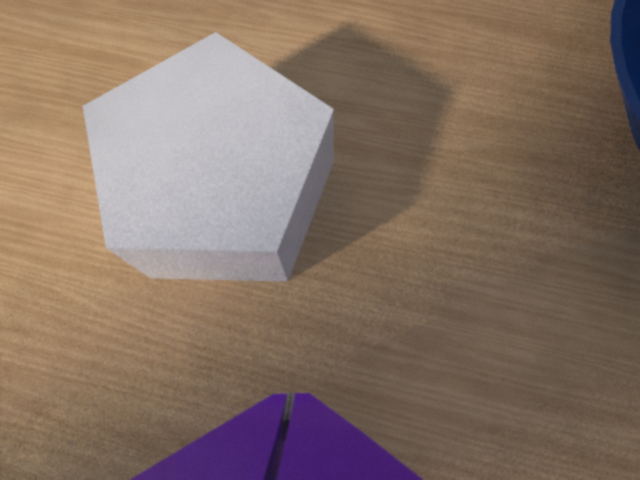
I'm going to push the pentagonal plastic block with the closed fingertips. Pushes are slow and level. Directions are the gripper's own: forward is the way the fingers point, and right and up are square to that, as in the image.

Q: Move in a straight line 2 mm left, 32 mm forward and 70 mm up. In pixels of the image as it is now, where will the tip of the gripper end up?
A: (284, 171)

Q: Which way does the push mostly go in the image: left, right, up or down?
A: up

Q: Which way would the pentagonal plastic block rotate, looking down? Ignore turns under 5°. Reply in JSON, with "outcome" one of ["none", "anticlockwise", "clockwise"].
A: {"outcome": "anticlockwise"}

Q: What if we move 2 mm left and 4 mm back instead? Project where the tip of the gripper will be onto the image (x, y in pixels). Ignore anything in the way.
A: (284, 408)

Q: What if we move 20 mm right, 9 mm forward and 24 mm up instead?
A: (352, 313)

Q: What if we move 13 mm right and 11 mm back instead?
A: (336, 417)

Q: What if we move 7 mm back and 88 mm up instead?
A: (276, 98)

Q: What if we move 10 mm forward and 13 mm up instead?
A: (292, 349)
